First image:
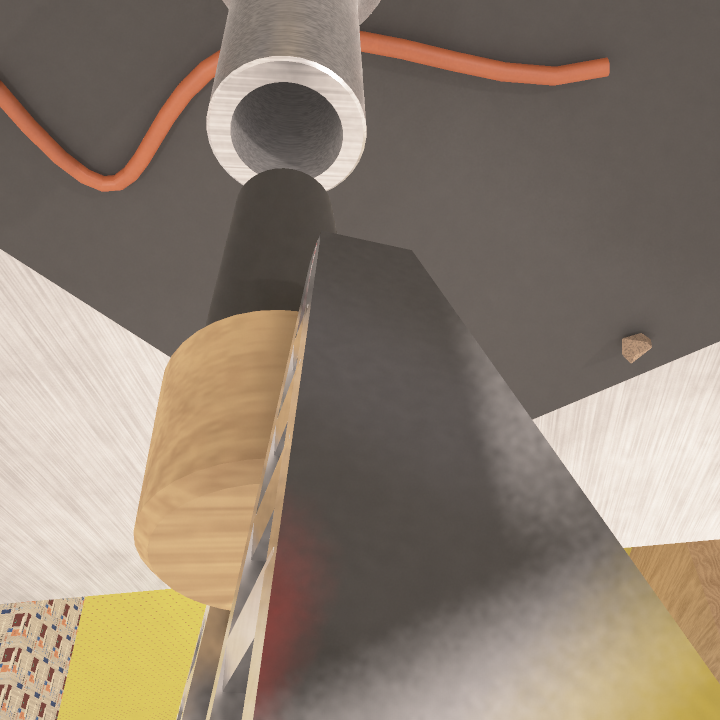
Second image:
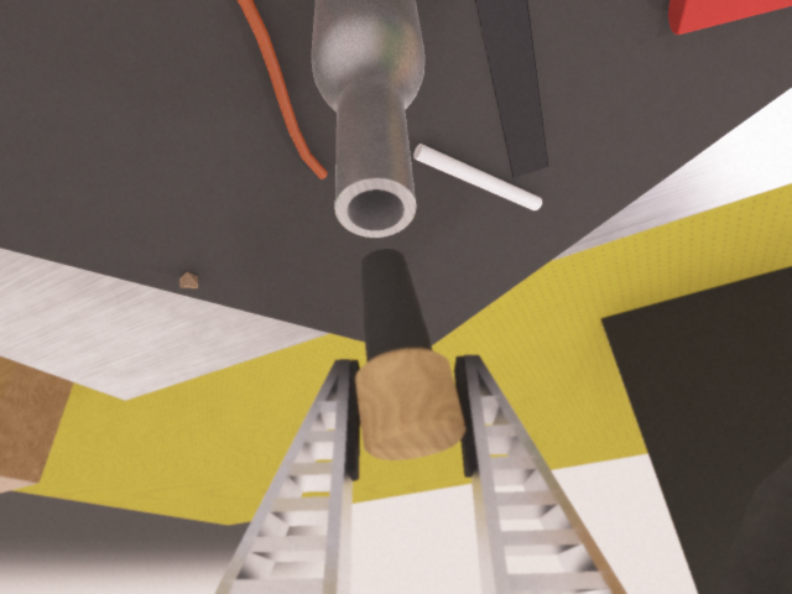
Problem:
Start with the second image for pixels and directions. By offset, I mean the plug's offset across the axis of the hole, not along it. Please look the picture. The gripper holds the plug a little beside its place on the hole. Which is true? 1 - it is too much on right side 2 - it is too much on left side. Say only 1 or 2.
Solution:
1
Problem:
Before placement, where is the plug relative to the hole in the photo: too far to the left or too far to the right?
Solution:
It's too far to the right.
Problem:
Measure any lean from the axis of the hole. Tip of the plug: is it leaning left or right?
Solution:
Left.
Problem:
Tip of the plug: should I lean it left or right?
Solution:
Right.
